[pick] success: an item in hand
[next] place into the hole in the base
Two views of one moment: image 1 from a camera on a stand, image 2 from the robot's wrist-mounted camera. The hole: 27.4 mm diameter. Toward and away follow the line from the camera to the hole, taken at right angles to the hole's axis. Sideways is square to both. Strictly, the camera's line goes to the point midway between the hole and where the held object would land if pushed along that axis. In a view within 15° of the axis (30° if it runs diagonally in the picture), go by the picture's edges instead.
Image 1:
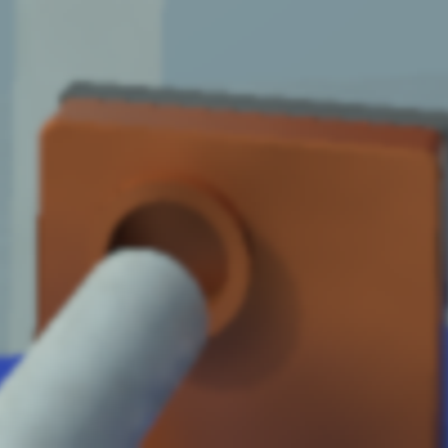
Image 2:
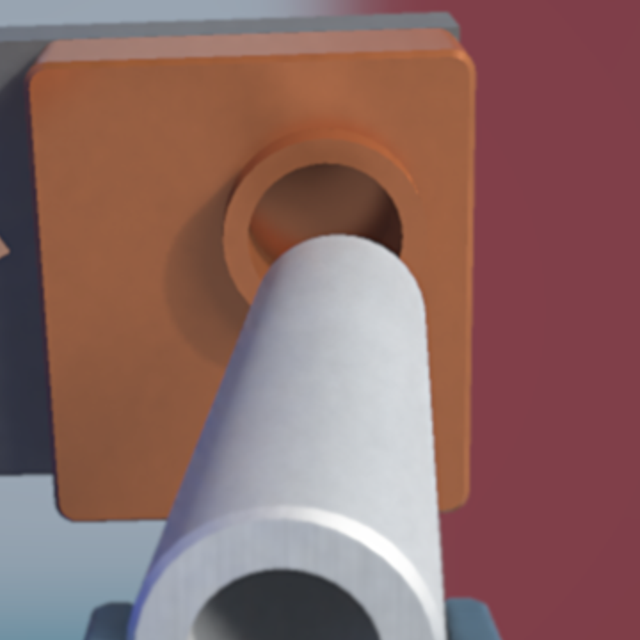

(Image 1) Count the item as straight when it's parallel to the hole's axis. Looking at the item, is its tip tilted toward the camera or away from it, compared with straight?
toward
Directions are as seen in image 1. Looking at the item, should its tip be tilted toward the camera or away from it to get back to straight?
away
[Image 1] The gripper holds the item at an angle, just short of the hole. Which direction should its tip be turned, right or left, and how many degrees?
Left, 3 degrees
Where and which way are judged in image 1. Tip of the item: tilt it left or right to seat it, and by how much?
Left by 3°
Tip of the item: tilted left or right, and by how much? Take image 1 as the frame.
Right by 3°
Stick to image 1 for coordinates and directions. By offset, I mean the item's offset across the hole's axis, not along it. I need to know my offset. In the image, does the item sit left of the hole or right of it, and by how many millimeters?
Right of it, 1.4 mm
